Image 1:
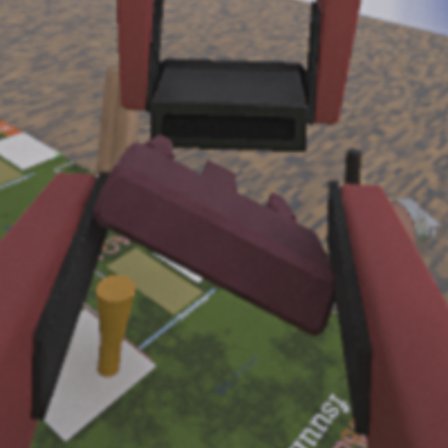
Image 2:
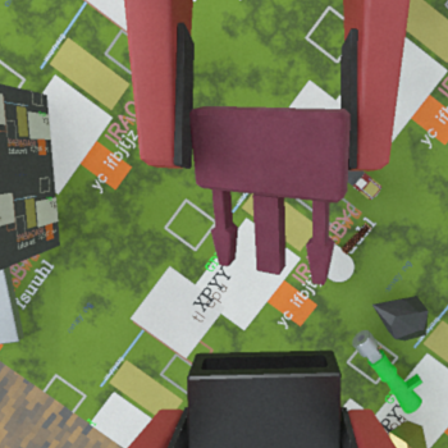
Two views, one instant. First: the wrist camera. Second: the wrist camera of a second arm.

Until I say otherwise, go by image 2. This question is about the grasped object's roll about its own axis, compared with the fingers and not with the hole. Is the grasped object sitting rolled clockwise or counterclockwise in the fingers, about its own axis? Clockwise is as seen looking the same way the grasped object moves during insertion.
Clockwise
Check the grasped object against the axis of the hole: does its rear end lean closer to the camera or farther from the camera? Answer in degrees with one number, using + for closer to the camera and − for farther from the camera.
15
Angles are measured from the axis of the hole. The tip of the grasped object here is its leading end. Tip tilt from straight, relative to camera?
15° away from the camera.
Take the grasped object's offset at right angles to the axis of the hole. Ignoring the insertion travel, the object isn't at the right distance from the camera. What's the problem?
It's too close to the camera.
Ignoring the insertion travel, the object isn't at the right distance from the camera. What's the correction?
Move it farther from the camera.
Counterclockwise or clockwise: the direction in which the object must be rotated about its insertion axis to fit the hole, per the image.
counterclockwise
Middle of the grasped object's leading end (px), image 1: (216, 177)
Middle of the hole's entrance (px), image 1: (228, 127)
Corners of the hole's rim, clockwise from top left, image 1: (162, 113), (295, 117), (295, 140), (161, 136)
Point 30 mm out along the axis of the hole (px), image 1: (222, 208)
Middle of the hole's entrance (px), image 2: (265, 362)
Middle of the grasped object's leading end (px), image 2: (271, 269)
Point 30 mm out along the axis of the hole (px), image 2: (264, 234)
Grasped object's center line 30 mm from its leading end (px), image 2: (266, 138)
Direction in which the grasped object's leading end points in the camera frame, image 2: [0.02, 0.95, 0.32]
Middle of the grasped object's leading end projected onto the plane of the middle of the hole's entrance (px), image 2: (271, 364)
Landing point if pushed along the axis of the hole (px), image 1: (221, 123)
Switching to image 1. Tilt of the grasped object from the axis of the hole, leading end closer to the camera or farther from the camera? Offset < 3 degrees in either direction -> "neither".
Farther
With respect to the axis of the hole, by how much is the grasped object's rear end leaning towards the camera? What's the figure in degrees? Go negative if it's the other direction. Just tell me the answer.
15
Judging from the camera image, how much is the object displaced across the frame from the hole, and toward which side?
2 mm toward the left
